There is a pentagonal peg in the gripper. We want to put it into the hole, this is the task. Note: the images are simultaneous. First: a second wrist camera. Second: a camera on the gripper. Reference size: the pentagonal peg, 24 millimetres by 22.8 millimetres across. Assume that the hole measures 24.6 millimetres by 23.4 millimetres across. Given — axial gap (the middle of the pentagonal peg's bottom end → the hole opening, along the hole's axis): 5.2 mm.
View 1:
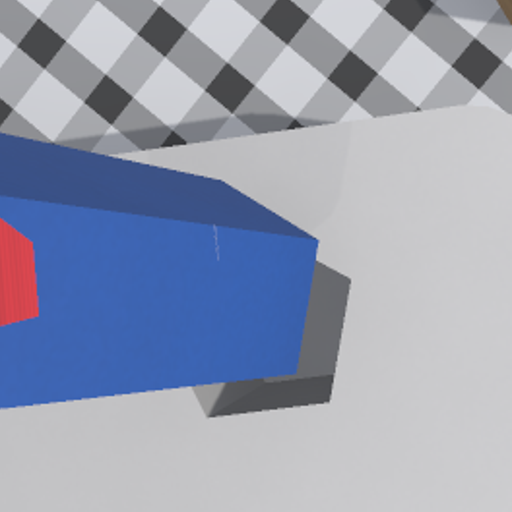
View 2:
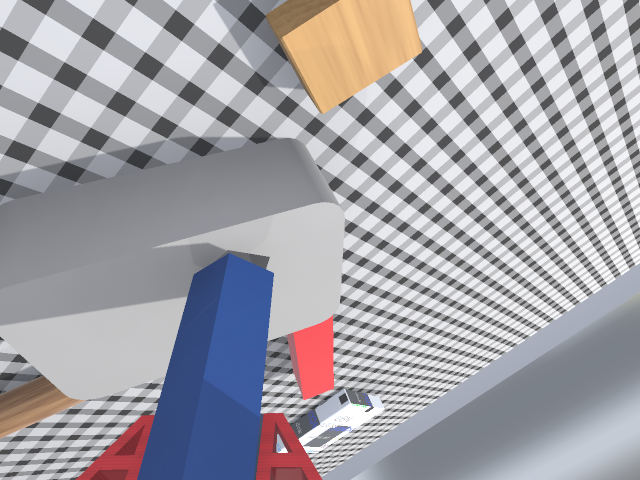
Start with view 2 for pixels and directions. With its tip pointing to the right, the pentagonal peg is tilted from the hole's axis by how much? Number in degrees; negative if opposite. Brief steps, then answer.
Tip at (236, 279)
50 mm back along its center line: (206, 448)
If it were straight, that would be at (287, 441)
The difference has a component of 79.0 px to the left
At about 4.55 px/mm, that's 79.0 / 4.55 = 17.4 mm
Its rear end leans asin(17.4 / 50) = 20° that way, so its tip points to the right
=> 20
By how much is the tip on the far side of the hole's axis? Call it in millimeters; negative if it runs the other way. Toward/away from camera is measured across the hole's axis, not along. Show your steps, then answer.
View 2: tip at (236, 279), hole at (234, 275)
View 1: tip at (238, 290), hole at (255, 325)
Let g be the gap along the axis, d the offset away from view 2's camera, and s the offset to the right in view 2
s ≈ 0.2 mm
In view 2 it looks 1.4 mm out along the axis: 0.8 g + 0.6 d = 1.4
In view 1 it looks -4.4 mm across the axis (down is positive): 0.99 d + 0.14 s = -4.4
Solving: g = 5.1 mm, d = -4.5 mm
=> -4.5
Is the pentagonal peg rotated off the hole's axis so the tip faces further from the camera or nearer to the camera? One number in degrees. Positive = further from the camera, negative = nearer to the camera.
8
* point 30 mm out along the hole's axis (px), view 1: (163, 354)
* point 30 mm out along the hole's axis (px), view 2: (259, 357)
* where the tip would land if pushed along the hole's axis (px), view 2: (232, 266)
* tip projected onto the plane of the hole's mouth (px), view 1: (250, 288)
